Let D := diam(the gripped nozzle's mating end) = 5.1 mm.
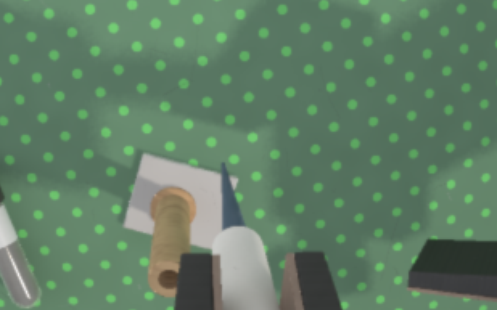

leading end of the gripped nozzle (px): [223, 164]
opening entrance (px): [169, 279]
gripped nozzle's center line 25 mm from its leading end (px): [229, 199]
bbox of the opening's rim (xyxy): [157, 269, 180, 289]
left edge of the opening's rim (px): [157, 279]
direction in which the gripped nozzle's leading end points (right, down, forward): [0.00, -0.05, 1.00]
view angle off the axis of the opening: 26.7°

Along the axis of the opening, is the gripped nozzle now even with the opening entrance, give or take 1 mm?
yes
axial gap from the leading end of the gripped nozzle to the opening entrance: 0 mm
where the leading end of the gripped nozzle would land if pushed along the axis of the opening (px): [223, 164]
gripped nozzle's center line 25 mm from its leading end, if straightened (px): [229, 199]

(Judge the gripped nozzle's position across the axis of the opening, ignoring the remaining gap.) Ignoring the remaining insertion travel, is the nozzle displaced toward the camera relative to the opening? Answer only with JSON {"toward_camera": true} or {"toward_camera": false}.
{"toward_camera": true}

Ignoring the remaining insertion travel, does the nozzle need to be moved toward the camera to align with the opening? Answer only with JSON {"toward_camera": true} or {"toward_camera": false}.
{"toward_camera": false}

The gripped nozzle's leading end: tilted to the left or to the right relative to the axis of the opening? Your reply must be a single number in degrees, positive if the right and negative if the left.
0.0
